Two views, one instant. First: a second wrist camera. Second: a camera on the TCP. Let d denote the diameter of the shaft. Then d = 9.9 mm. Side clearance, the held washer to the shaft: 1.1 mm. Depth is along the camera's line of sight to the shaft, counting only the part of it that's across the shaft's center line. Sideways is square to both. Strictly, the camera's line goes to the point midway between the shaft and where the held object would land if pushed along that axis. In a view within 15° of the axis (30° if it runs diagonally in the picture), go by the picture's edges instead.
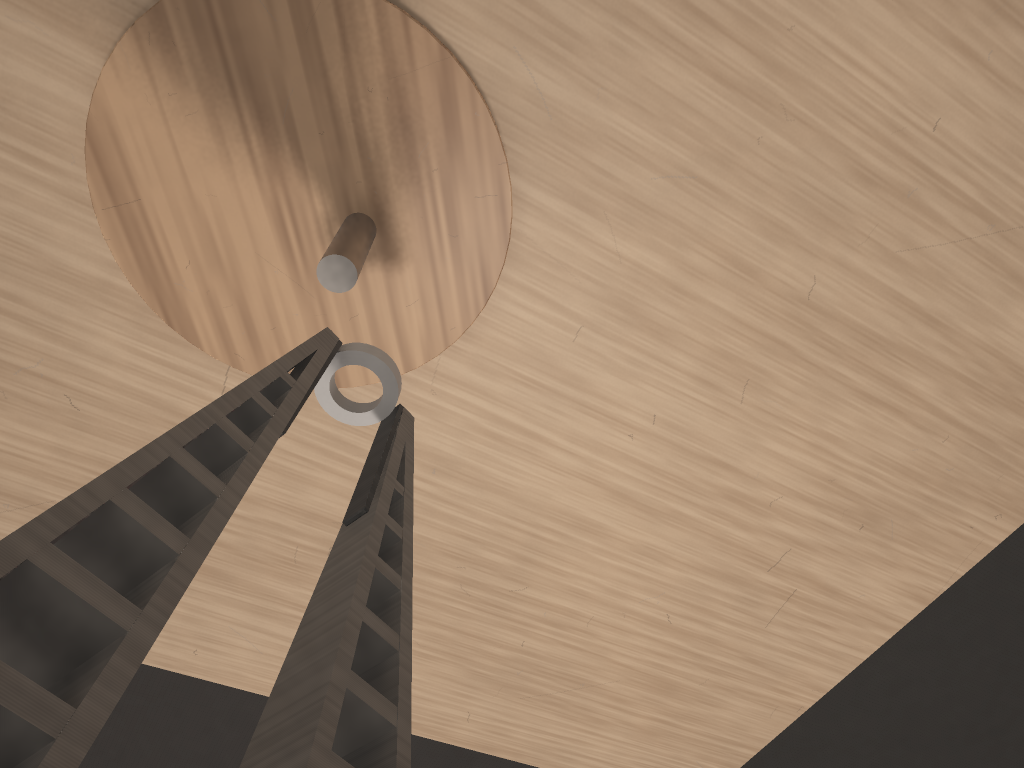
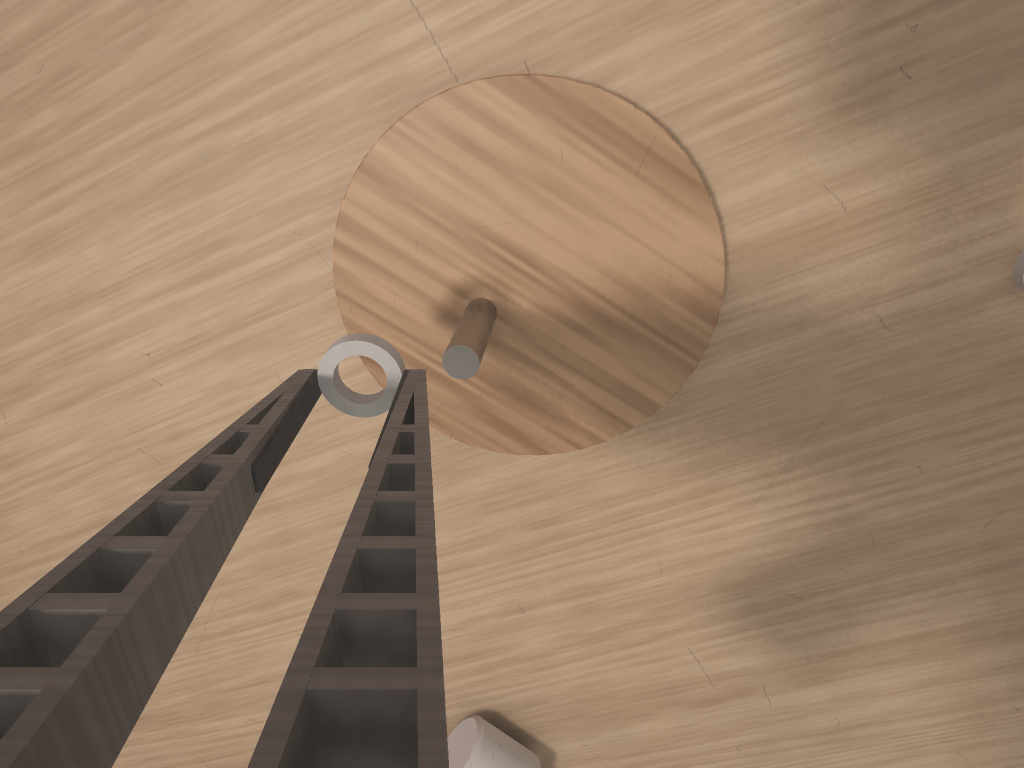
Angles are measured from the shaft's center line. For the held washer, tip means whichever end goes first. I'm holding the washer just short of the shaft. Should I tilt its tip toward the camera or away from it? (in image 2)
Toward the camera.
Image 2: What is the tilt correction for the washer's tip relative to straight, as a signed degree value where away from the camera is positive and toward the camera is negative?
-3°
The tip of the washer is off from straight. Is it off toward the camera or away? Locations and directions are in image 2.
away
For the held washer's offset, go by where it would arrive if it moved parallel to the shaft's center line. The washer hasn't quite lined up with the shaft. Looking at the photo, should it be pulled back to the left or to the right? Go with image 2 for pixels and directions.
It should be pulled back to the right.
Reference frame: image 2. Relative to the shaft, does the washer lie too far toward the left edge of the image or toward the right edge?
It lies too far toward the left edge.
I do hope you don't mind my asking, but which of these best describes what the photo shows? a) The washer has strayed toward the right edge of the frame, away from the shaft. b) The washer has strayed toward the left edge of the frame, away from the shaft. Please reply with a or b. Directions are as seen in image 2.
b
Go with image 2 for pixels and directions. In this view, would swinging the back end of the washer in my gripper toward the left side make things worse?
No
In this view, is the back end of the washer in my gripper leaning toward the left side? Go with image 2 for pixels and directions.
No
